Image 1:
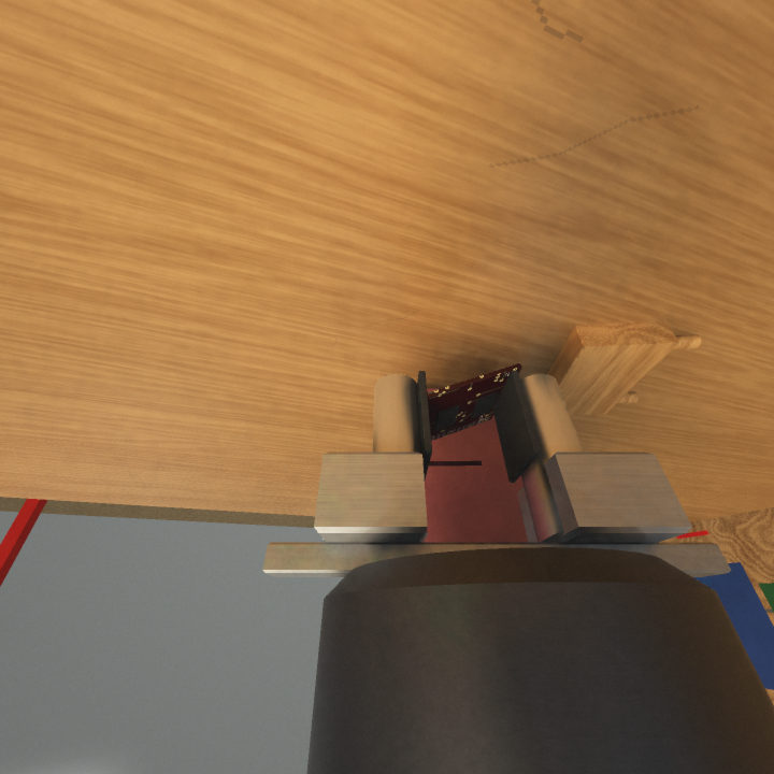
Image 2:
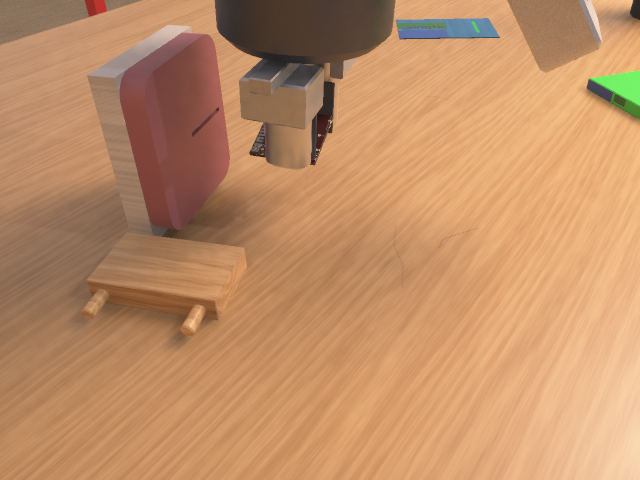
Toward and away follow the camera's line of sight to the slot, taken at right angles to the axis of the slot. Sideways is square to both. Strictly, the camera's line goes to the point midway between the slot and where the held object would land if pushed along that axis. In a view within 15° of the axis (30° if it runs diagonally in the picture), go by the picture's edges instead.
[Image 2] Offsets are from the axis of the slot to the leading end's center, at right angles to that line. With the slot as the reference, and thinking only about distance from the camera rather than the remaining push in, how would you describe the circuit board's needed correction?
Closer to the camera
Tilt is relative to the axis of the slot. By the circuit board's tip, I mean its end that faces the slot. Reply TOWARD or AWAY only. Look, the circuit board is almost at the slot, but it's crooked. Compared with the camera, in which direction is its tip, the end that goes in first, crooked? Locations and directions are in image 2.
AWAY
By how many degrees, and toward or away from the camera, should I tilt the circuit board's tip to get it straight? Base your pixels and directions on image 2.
2 degrees, toward the camera.
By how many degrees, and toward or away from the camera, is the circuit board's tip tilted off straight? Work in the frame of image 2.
2 degrees, away from the camera.
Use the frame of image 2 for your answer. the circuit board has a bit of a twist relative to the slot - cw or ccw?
ccw
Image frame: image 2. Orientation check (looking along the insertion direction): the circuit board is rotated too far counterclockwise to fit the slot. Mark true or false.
True
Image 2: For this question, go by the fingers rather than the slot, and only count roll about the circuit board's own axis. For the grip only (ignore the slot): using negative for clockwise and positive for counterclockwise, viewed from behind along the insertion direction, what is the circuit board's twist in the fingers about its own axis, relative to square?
21°
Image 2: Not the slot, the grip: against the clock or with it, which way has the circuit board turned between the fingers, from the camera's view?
against
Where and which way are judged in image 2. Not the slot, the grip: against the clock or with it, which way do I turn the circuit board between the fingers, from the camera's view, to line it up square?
with
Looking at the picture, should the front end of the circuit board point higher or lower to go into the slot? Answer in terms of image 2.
lower
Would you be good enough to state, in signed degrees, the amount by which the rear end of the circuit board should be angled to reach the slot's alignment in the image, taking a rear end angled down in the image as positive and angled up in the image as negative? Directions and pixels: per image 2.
-2°
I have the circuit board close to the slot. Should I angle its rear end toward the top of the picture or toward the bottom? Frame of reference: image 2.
Top
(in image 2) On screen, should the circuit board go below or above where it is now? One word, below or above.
above
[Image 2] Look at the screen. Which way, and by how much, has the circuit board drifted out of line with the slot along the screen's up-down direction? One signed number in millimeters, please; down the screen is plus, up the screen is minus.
+1.6 mm
